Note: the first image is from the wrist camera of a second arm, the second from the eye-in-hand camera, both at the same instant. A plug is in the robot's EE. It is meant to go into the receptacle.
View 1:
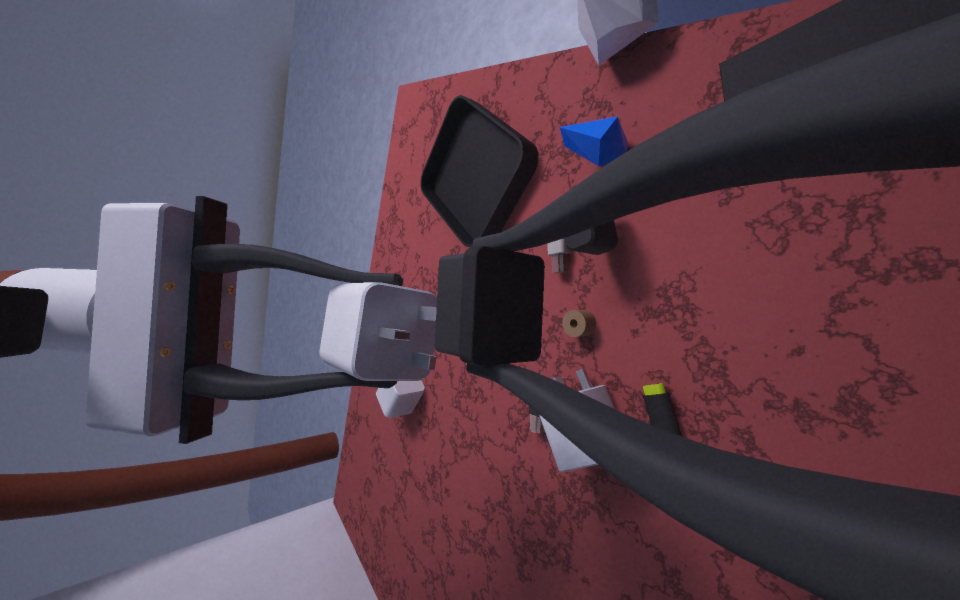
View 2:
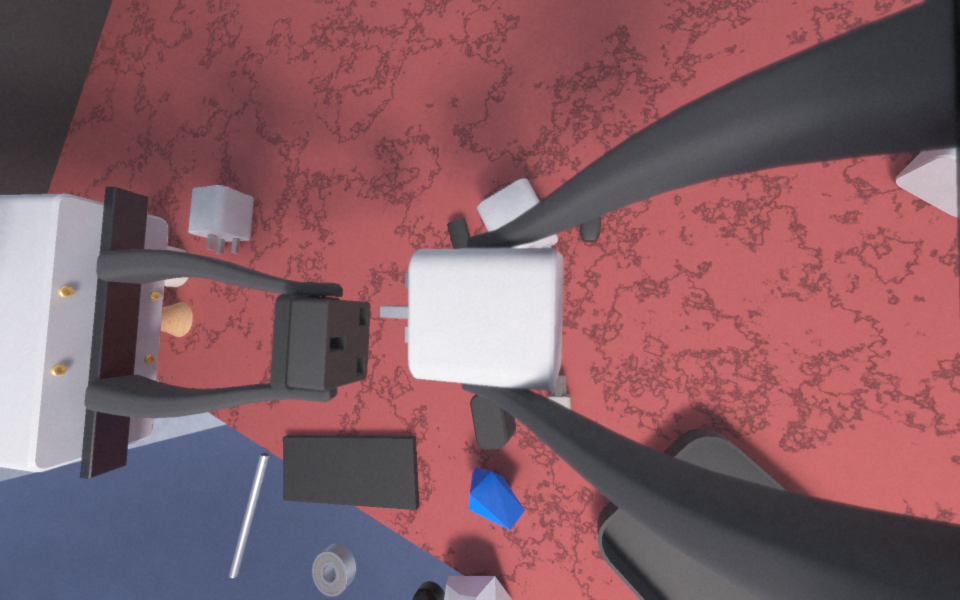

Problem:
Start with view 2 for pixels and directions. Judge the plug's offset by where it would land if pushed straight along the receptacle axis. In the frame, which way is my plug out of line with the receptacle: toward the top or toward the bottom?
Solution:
top

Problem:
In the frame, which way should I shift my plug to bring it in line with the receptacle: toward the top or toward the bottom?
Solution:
bottom

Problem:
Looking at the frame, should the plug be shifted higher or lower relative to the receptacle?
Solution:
Lower

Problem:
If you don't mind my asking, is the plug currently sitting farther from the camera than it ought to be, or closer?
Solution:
closer

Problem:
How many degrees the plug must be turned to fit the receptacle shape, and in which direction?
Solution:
6° clockwise
